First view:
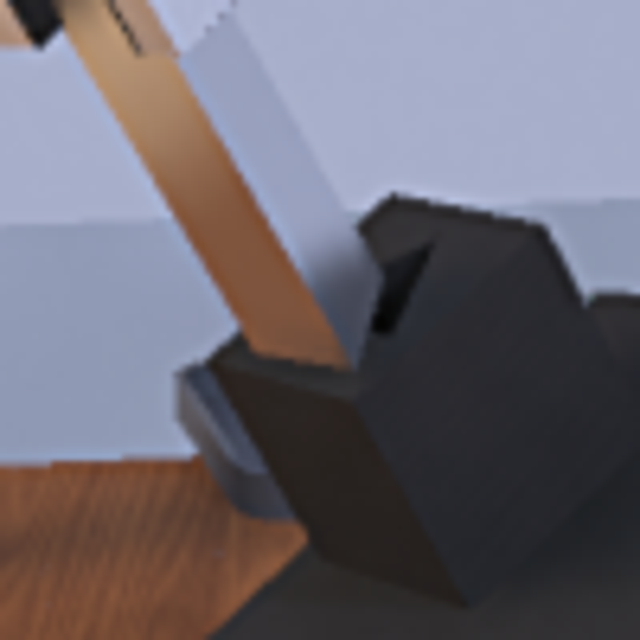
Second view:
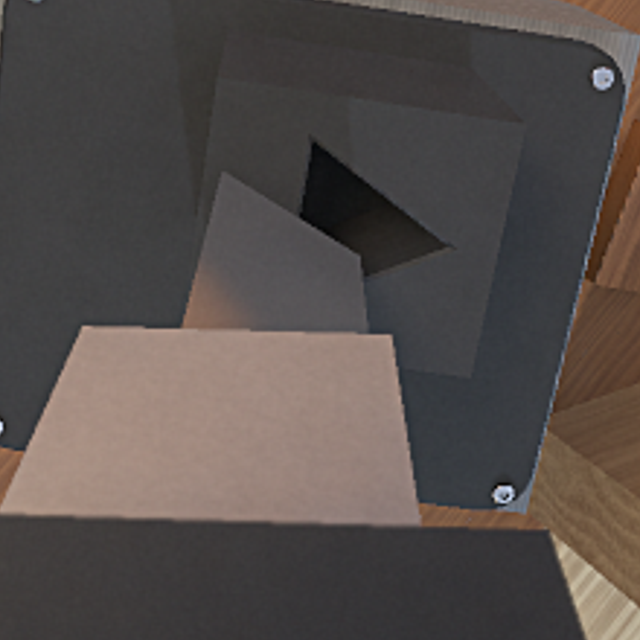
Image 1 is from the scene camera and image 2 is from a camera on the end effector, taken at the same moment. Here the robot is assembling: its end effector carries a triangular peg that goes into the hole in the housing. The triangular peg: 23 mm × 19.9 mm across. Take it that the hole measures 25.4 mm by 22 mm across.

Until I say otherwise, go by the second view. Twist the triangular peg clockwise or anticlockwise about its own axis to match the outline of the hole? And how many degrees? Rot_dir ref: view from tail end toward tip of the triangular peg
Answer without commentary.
Clockwise, 6°
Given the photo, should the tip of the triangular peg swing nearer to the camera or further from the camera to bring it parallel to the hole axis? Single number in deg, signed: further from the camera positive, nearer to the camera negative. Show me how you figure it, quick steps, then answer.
If it were straight, the triangular peg would be seen about 20° from end-on
It's seen about 22° from end-on
Its tail end leans 22 - 20 = 2° further from the camera, so its tip points nearer to the camera
=> 2
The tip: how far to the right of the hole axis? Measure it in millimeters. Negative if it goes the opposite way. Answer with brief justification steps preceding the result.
Tip at [266, 247], hole at [349, 233]
Gap along the axis ≈ 0.7 mm
Pushed straight in, it lands at [266, 245]
Its miss has a component of 83.3 px to the left
Scale that way ≈ 7.02 px/mm
Offset = 83.3 / 7.02 = 11.9 mm
=> -11.9
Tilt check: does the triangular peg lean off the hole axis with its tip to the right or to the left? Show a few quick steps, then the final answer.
Tip at [266, 247]
20 mm back along its center line: [259, 308]
If it were straight, that would be at [265, 304]
The difference has a component of 6.5 px to the left
At about 8.06 px/mm, that's 6.5 / 8.06 = 0.8 mm
Its tail end leans asin(0.8 / 20) = 2° that way, so its tip points to the right
=> Right
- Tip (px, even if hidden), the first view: [334, 338]
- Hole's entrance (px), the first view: [372, 292]
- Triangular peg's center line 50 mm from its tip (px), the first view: [186, 84]
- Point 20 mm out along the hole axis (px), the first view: [316, 191]
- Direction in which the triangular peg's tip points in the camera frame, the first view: [0.44, 0.76, 0.47]
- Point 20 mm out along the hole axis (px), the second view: [360, 288]
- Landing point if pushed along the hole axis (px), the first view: [336, 341]
